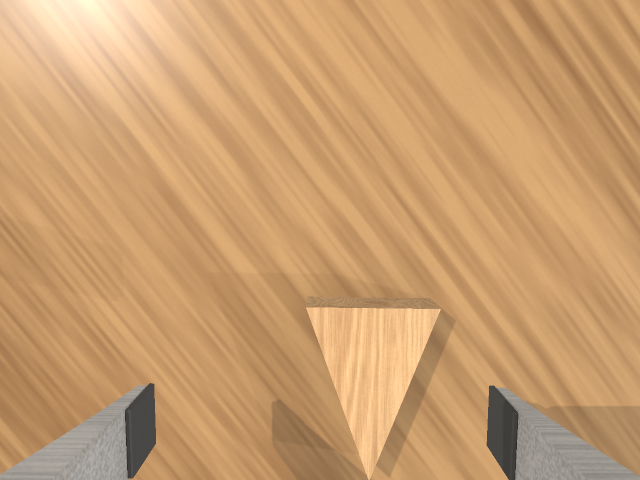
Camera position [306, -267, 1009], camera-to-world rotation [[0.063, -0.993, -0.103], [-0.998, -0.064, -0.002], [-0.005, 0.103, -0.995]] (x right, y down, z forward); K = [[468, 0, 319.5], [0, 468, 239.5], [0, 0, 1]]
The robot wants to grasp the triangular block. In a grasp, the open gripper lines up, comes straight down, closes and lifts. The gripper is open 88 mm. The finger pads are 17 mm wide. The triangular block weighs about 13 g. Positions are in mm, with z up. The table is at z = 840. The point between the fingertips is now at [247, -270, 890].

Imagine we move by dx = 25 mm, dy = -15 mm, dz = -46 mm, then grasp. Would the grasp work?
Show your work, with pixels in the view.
Open fingertips: [245, 287] and [492, 288]
Their height above the table: 4 mm
Way in: clear.
The fingers overlap it by 12 mm from their tips.
Width at the pads: 44 mm
Once gripped, the pads press on it head-on.
Weight: about 13 g
Center of mass: [369, 359], 20 mm horizontally from the middle of where it's gripped
The pads can hold that.
Answer: Yes.
